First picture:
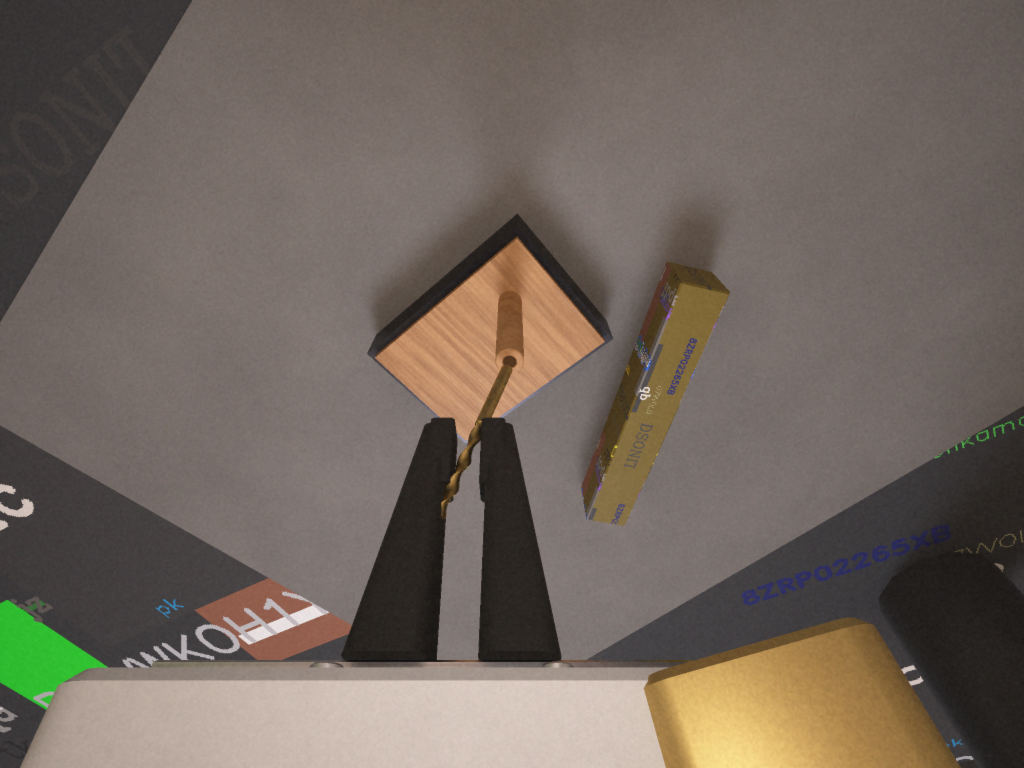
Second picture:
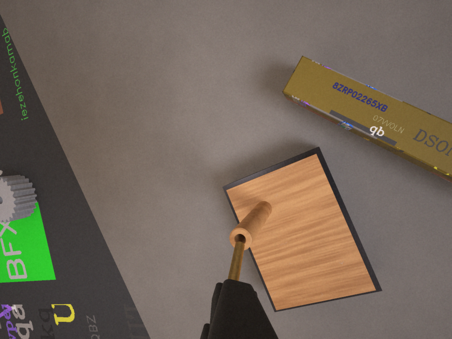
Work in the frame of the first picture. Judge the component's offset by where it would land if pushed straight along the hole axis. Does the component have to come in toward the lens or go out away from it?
in
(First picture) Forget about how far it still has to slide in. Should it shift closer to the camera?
Yes
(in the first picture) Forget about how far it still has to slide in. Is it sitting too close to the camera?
No
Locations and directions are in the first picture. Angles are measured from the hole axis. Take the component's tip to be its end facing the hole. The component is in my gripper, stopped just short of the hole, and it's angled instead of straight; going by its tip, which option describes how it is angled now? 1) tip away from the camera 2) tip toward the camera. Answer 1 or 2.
2
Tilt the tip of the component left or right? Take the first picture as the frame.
Left
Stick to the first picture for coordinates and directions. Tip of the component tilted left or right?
Right
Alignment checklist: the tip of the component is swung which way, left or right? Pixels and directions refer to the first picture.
right
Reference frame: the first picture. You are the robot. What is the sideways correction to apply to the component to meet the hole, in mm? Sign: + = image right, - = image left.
+0.6 mm
